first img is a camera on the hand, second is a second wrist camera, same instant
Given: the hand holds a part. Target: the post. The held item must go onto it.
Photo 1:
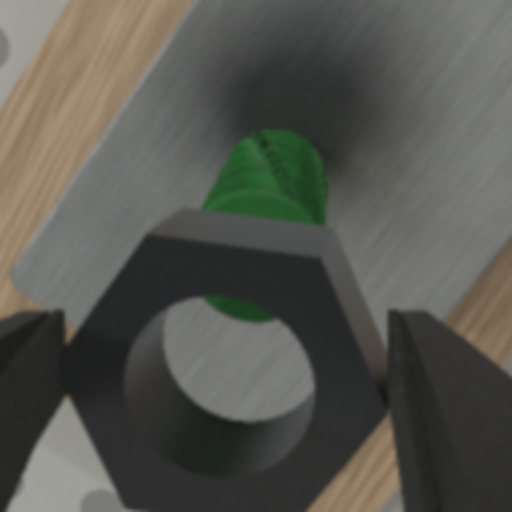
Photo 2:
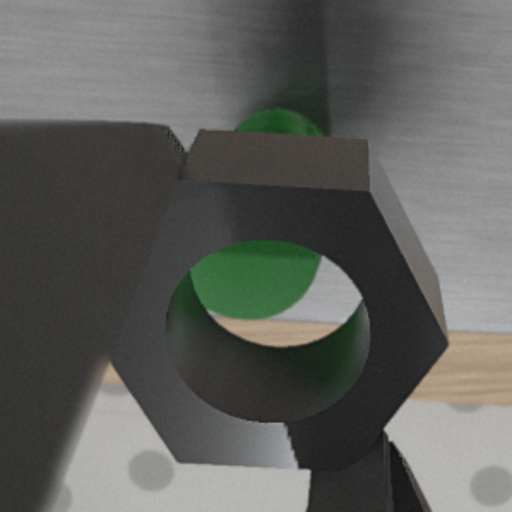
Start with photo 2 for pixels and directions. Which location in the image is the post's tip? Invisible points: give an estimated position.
(246, 253)
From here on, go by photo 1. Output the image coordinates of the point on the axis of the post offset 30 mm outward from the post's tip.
(236, 333)
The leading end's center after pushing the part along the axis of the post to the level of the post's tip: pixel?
(254, 303)
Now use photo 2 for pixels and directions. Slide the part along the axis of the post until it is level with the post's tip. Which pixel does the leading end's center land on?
(288, 229)
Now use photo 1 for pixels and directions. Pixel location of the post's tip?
(255, 258)
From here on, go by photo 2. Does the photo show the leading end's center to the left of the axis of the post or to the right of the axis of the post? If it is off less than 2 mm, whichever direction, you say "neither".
right
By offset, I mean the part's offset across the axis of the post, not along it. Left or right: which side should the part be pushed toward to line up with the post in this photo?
left
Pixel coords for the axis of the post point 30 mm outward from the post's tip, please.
(217, 339)
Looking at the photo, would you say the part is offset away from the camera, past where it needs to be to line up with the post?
No
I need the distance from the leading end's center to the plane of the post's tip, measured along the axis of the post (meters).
0.0158
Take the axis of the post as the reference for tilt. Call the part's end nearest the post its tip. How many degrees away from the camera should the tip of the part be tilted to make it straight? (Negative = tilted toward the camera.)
6°
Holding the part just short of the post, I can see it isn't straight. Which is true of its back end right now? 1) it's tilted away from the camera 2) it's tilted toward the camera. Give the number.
1
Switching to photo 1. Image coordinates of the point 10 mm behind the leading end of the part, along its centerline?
(230, 368)
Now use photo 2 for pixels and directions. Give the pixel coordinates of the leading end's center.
(279, 266)
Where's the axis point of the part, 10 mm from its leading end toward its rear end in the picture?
(273, 304)
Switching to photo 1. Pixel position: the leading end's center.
(245, 342)
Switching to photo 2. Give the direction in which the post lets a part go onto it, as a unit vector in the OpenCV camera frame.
[0.00, -0.30, 0.95]
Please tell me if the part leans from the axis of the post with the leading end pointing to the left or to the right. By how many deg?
2° left
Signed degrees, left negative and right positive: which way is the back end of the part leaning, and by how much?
+2°
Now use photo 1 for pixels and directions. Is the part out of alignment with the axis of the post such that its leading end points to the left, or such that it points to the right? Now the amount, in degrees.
6° right
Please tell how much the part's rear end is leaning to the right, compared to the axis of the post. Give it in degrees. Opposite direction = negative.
-6
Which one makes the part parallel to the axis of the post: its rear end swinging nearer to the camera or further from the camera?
further
